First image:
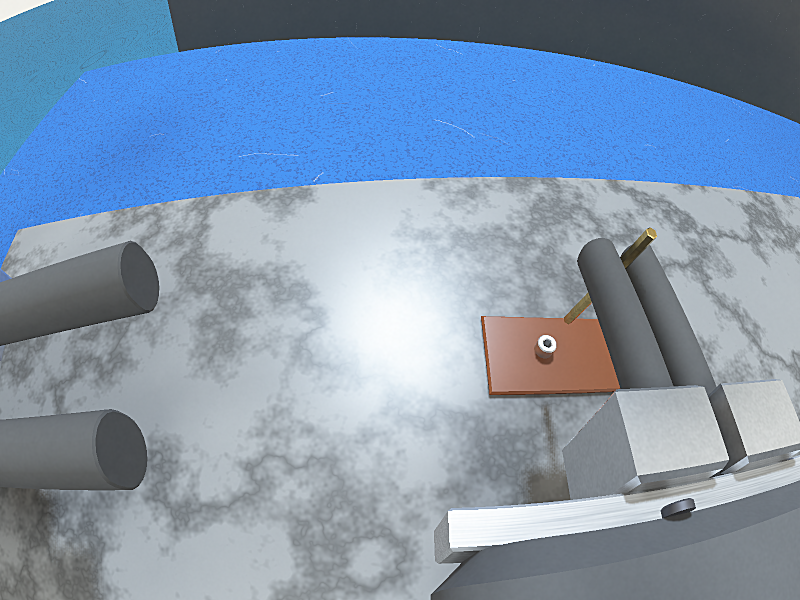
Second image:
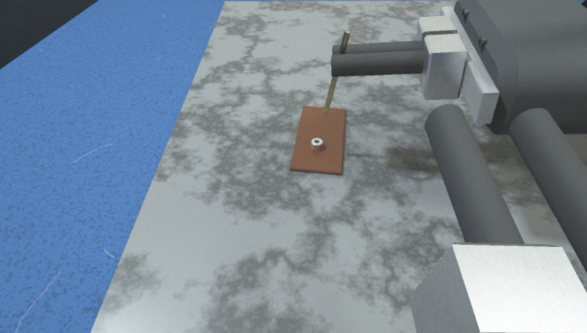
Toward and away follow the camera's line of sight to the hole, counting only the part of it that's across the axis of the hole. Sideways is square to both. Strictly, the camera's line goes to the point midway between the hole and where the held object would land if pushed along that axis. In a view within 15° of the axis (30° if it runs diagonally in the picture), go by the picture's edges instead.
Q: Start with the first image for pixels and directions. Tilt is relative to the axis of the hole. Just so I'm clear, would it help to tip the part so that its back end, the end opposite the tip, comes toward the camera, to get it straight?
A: No
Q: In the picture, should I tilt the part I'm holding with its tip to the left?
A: No
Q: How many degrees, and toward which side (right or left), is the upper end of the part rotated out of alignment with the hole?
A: 7° to the right
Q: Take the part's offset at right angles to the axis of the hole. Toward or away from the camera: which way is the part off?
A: Toward the camera
